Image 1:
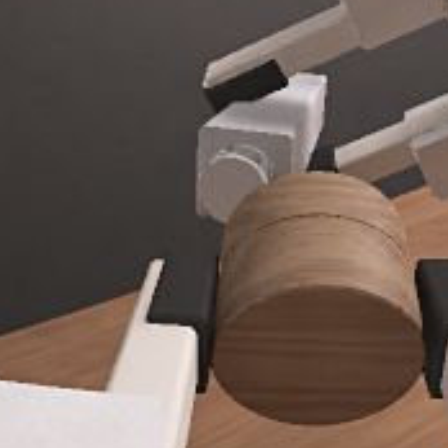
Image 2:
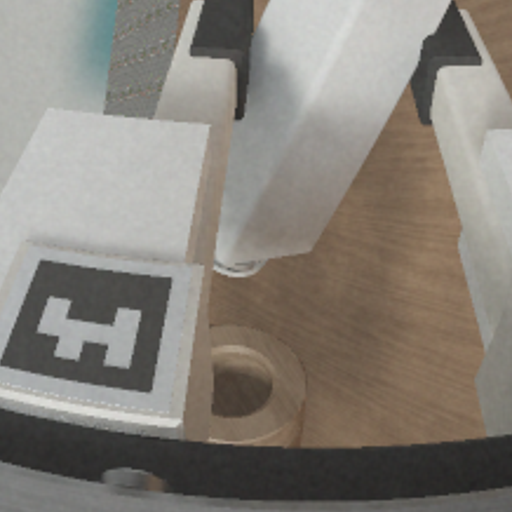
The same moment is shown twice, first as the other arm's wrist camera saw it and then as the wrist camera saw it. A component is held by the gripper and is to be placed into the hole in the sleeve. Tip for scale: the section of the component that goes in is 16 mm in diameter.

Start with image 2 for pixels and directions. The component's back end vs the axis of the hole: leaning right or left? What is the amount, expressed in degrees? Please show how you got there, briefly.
Tip at (229, 249)
50 mm back along its center line: (326, 65)
If it were straight, that would be at (226, 47)
The difference has a component of 100.7 px right
At about 5.97 px/mm, that's 100.7 / 5.97 = 16.9 mm
Its back end leans asin(16.9 / 50) = 20° that way, so its tip points left
So: 20 degrees right
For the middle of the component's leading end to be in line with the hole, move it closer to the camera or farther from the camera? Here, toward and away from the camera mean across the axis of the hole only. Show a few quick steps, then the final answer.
Image 2: tip at (229, 249), hole at (231, 380)
Image 1: tip at (232, 191), hole at (314, 245)
Let g be the gap along the axis, d the offset away from image 2's camera, and s the offset to the right in image 2
s ≈ 0.7 mm
In image 2 it looks 28.2 mm out along the axis: 0.51 g + 0.86 d = 28.2
In image 1 it looks 11.8 mm out along the axis: 0.65 g - 0.23 d - 0.73 s = 11.8
Solving: g = 25.2 mm, d = 17.8 mm
So: Closer
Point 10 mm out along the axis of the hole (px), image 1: (313, 210)
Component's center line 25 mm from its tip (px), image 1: (255, 159)
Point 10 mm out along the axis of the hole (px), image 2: (230, 357)
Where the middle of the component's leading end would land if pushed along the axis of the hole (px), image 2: (231, 318)
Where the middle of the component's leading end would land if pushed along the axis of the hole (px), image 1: (222, 273)
